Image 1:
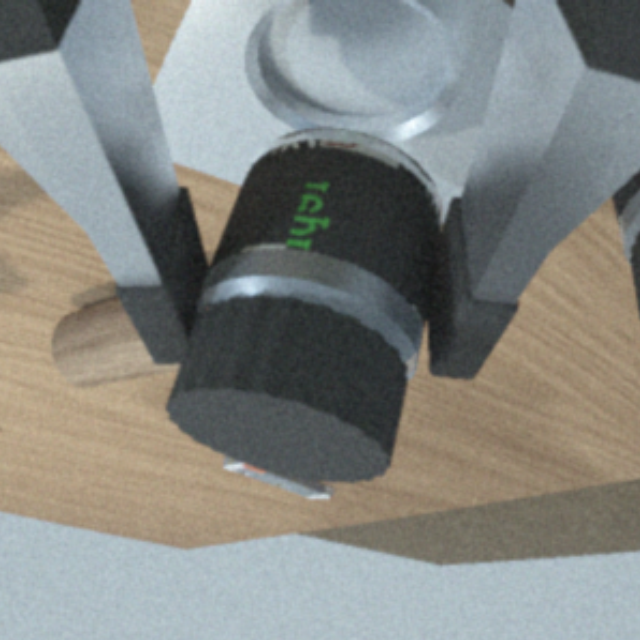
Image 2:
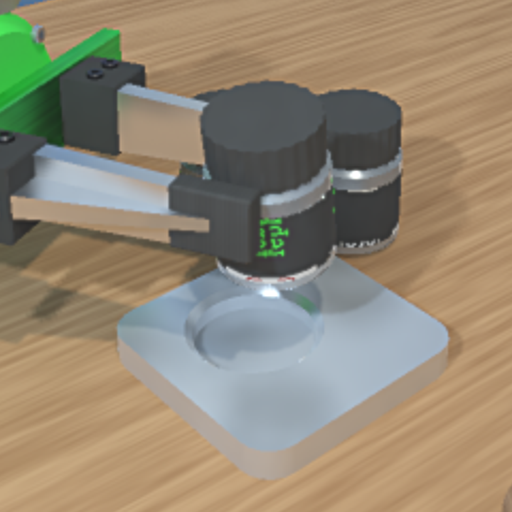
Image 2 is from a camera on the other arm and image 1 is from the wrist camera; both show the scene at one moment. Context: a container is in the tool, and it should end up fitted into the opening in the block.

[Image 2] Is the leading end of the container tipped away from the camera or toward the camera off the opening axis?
away
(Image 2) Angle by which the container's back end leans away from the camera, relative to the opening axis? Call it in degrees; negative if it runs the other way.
-7
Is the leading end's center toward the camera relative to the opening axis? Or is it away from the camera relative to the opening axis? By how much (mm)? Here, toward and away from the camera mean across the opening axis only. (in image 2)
toward, 2 mm
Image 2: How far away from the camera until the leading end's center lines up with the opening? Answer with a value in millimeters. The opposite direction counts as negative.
2
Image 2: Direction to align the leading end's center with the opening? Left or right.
left
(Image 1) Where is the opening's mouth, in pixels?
[353, 72]
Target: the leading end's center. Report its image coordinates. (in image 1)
[346, 192]
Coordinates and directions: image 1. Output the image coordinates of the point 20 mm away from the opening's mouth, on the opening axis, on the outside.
[347, 147]
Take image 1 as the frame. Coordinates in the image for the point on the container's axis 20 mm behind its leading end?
[317, 294]
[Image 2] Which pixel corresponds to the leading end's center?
[276, 254]
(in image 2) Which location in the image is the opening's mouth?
[254, 326]
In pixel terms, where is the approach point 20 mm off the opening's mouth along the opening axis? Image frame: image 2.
[253, 263]
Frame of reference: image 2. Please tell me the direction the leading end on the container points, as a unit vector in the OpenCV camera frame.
[0.05, 0.80, 0.59]
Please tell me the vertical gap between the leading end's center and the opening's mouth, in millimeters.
24 mm
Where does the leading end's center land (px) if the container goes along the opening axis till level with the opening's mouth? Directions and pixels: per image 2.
[277, 331]
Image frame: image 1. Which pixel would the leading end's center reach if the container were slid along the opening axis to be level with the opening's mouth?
[352, 98]
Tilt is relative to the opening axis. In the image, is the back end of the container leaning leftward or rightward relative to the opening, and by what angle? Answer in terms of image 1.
Leftward, 8°
